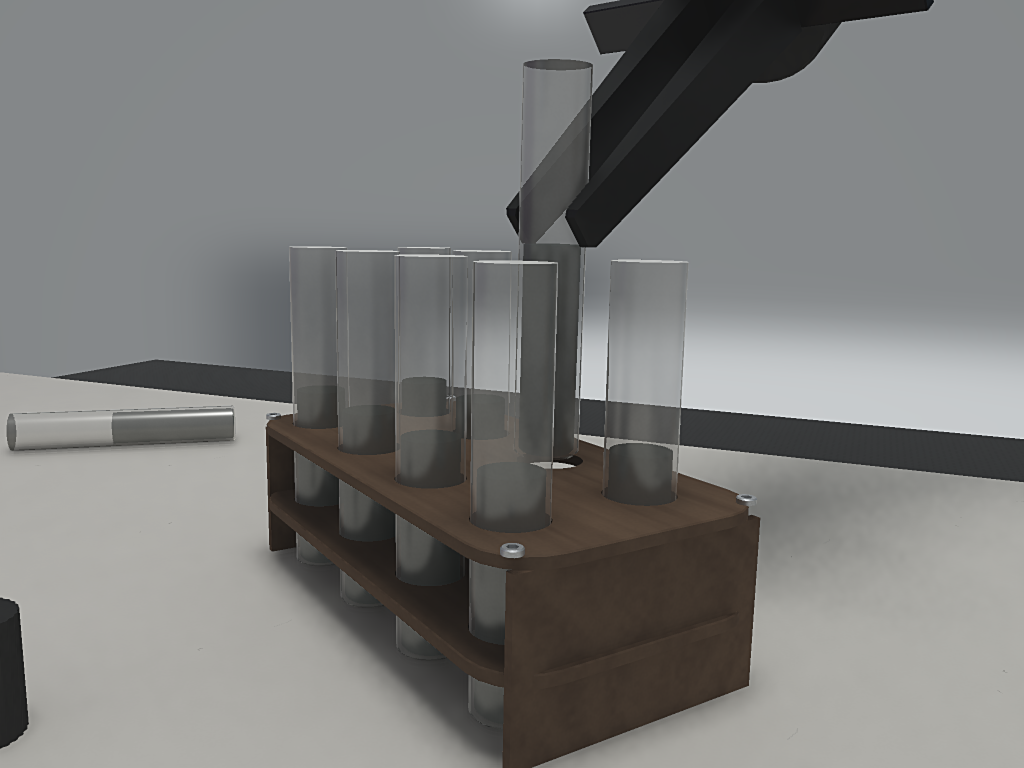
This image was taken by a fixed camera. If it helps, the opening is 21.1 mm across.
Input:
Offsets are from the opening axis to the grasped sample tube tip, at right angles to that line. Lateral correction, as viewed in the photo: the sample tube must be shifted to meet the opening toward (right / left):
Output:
Right
